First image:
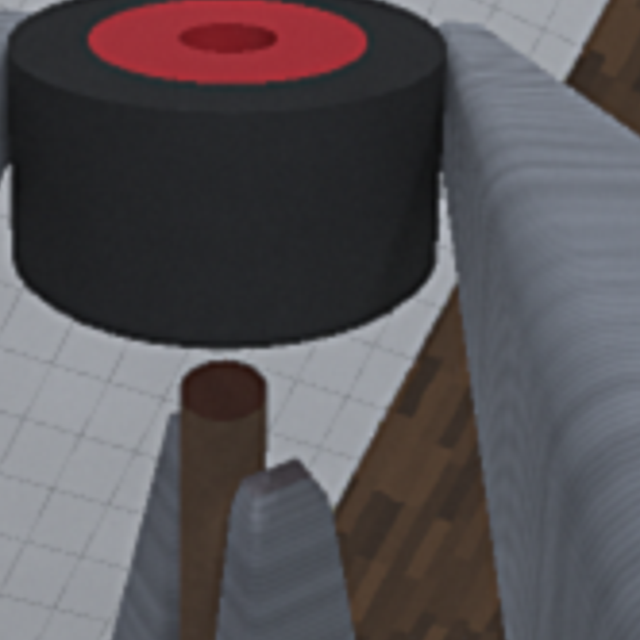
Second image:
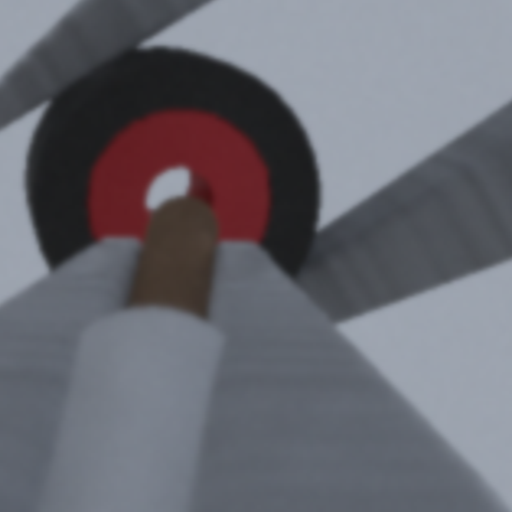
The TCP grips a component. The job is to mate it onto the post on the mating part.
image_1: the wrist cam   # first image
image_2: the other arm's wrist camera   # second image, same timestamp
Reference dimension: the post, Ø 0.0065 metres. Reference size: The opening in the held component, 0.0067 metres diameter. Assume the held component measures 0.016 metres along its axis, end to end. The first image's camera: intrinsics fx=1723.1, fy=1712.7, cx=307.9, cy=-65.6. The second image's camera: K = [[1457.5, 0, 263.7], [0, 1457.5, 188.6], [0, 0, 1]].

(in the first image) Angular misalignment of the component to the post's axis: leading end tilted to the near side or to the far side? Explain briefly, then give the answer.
If it were straight, the component would be seen about 52° from end-on
It's seen about 65° from end-on
Its rear end leans 65 - 52 = 13° to the far side, so its leading end points to the near side
Final answer: Near side
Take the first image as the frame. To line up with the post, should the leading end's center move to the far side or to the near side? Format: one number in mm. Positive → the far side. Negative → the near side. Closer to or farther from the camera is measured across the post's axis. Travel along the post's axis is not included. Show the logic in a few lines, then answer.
The first image: leading end at (225, 255), post at (223, 389)
The second image: leading end at (180, 201), post at (183, 229)
Let g be the gap along the axis, d the offset away from the first image's camera, and s the offset to the right in the first image
s ≈ 0.0 mm
In the first image it looks 9.1 mm out along the axis: 0.74 g + 0.67 d = 9.1
In the second image it looks 2.7 mm out along the axis: 0.29 g - 0.59 d - 0.76 s = 2.7
Solving: g = 11.4 mm, d = 1.0 mm
Final answer: -1.0
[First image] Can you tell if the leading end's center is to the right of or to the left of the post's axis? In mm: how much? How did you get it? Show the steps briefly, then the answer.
Leading end at (225, 255), post at (223, 389)
Gap along the axis ≈ 11.3 mm
Pushed straight on, it lands at (223, 380)
Its miss has a component of 0.0 px left
Scale that way ≈ 13.9 px/mm
Offset = 0.0 / 13.9 = 0.0 mm
Final answer: 0.0 mm
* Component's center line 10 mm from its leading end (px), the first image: (227, 119)
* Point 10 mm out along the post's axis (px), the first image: (225, 279)
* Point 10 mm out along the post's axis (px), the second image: (188, 201)
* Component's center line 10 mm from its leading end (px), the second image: (166, 187)
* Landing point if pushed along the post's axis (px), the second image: (174, 234)
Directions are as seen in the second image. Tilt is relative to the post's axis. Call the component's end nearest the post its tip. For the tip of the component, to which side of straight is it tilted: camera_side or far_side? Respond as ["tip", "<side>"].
["tip", "camera_side"]
